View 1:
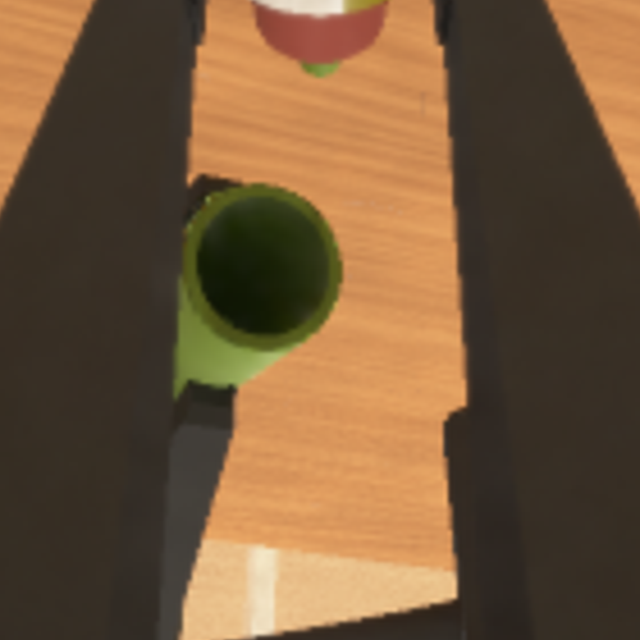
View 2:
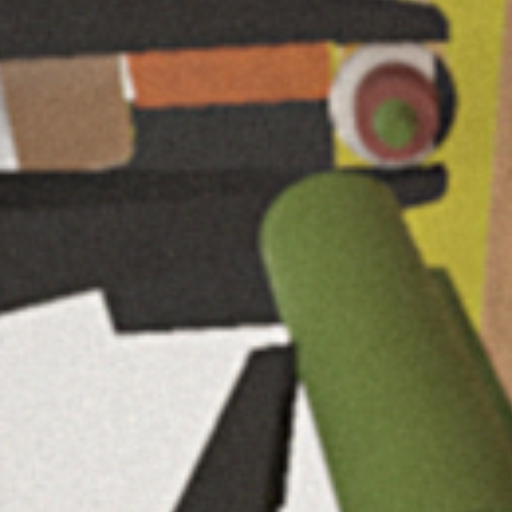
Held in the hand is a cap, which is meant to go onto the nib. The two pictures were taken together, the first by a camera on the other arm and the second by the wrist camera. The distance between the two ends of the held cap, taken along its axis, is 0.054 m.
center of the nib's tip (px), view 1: (320, 60)
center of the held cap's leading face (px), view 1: (264, 264)
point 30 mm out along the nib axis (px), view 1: (320, 217)
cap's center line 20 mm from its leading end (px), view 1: (223, 303)
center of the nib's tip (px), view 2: (396, 133)
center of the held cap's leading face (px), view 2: (332, 232)
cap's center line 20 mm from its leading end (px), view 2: (369, 333)
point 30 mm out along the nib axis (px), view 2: (400, 195)
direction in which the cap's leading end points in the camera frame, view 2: [-0.26, -0.69, 0.67]
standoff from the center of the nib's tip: 2.53 cm
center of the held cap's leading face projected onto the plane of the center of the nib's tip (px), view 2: (339, 176)
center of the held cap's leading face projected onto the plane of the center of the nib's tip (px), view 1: (255, 131)
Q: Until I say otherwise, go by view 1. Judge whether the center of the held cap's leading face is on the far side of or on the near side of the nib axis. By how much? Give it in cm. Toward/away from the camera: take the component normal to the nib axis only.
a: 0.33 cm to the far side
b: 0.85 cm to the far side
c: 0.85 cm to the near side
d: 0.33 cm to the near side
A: c
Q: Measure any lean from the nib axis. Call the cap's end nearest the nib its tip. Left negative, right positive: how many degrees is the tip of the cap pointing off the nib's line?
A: 16°
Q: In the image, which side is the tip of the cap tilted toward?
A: Right
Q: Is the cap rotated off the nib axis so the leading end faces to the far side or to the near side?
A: near side
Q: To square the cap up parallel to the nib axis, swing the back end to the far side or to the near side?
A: near side
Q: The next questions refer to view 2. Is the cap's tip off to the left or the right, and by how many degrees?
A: The left, 15°
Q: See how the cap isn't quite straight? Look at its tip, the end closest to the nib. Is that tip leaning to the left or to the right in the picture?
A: Left
